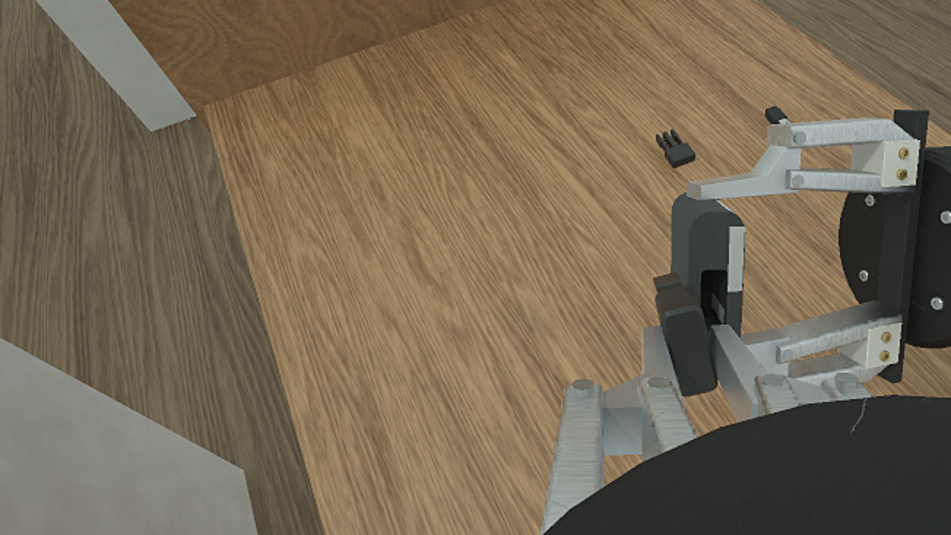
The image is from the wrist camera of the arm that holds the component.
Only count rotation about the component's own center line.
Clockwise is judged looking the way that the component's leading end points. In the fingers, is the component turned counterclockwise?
Yes
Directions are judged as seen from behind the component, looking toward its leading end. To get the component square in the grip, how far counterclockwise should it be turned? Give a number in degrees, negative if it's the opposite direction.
-13
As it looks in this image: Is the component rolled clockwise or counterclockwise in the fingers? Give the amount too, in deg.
Counterclockwise, 13 degrees
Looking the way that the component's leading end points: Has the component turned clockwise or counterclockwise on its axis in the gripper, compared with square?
Counterclockwise
